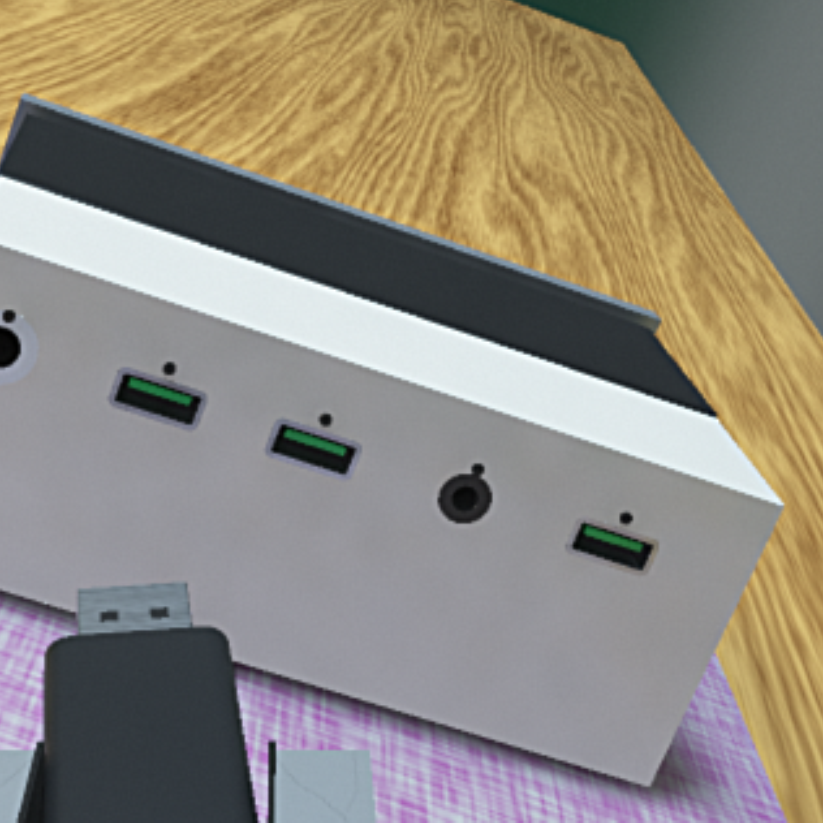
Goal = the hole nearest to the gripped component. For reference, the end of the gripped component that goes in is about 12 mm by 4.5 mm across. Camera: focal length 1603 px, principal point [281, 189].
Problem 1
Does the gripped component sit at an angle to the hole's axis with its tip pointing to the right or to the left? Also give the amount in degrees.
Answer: Left, 5°
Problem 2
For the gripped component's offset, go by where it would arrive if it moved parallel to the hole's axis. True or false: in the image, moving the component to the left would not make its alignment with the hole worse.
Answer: False
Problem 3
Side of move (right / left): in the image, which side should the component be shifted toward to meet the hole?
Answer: Right
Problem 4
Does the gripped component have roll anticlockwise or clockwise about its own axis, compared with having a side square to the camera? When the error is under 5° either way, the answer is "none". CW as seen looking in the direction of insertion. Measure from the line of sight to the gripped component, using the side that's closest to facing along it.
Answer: none
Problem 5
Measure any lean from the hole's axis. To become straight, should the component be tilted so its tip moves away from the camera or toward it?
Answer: It should be tilted so its tip moves away from the camera.
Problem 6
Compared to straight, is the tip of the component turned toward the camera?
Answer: Yes
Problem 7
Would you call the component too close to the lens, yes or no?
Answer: Yes
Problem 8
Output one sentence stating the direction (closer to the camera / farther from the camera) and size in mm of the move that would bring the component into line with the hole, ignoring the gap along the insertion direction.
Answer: Move it 3 mm farther from the camera.
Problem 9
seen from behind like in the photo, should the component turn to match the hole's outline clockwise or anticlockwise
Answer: clockwise
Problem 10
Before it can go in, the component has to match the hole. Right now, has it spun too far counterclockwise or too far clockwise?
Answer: counterclockwise
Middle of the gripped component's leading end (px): [132, 601]
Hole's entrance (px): [158, 399]
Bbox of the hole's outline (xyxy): [113, 372, 202, 425]
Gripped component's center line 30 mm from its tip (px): [146, 790]
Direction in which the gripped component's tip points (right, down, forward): [-0.13, -0.34, 0.93]
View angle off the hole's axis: 22°
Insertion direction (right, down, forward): [-0.05, -0.26, 0.97]
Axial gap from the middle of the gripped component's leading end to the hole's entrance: 0.065 m
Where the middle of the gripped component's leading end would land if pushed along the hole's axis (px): [151, 381]
